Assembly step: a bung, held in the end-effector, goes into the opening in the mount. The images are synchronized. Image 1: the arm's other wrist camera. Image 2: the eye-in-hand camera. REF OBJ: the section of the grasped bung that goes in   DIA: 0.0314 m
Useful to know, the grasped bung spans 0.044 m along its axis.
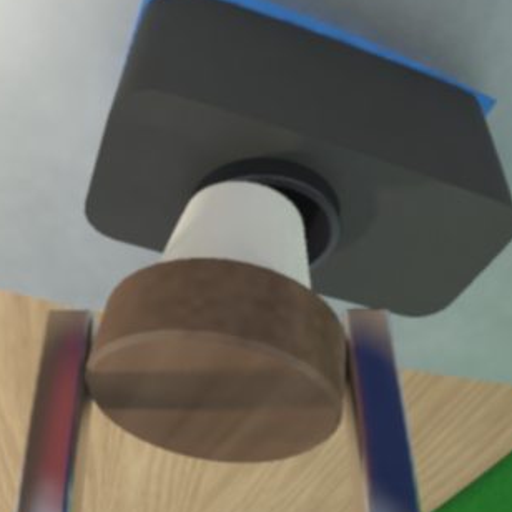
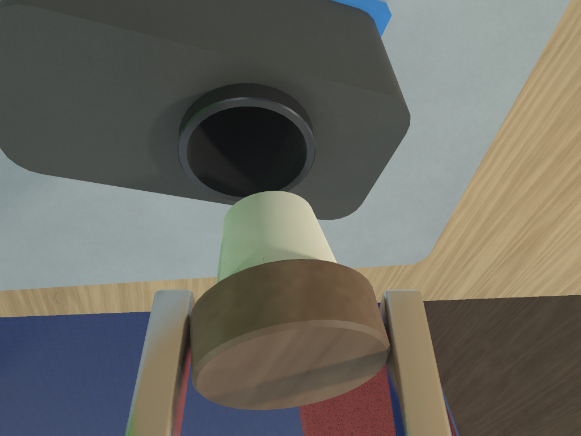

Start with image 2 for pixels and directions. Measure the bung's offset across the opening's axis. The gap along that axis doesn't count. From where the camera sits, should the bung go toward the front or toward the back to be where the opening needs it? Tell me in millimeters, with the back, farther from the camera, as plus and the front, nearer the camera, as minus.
-14 mm
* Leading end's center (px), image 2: [268, 222]
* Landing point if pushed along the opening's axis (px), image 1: [245, 188]
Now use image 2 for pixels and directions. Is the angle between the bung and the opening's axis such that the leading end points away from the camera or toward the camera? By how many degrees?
Toward, 1°
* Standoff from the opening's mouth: 11 mm
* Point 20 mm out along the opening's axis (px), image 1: [261, 301]
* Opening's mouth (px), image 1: [263, 233]
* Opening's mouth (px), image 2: [247, 155]
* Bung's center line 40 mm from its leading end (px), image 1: [213, 393]
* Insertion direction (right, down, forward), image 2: [-0.07, -0.75, 0.65]
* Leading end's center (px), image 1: [243, 226]
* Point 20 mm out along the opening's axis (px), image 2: [249, 211]
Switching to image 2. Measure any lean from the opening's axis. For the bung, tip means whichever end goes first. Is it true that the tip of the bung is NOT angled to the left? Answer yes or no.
no
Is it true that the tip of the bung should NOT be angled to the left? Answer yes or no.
yes
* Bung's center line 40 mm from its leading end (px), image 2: [291, 358]
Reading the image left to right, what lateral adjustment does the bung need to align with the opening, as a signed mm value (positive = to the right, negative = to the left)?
-5 mm
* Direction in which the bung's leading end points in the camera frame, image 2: [-0.15, -0.76, 0.63]
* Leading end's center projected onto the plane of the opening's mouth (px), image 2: [266, 192]
